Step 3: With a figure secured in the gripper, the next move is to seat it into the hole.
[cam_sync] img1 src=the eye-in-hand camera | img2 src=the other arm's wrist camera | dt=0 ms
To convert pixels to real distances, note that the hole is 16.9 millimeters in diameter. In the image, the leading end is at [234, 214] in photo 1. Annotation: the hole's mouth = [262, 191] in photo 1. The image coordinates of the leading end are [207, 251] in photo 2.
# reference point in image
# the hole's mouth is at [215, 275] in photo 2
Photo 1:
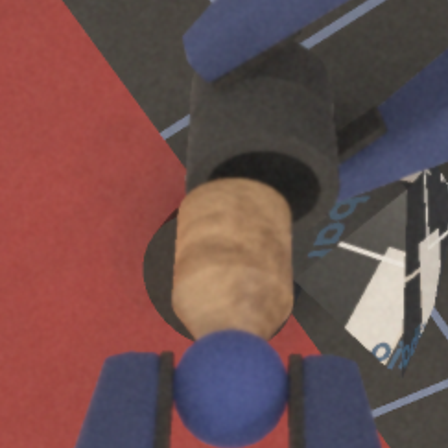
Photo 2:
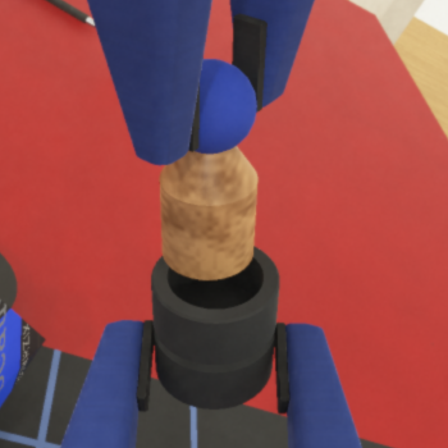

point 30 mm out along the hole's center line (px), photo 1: [264, 370]
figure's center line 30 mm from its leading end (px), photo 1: [230, 391]
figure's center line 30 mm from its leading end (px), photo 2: [209, 103]
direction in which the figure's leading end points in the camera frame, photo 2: [-0.03, 0.82, 0.57]
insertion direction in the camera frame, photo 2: [-0.03, 0.82, 0.57]
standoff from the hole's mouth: 0 mm
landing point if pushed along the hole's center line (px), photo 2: [207, 252]
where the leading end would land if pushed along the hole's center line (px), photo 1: [234, 213]
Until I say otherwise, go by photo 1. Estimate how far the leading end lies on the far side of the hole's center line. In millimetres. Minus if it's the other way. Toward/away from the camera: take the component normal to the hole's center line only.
5
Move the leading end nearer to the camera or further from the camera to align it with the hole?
nearer
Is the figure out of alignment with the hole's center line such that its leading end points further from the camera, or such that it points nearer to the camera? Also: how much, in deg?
0°
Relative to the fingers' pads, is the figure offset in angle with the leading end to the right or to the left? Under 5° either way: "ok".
ok
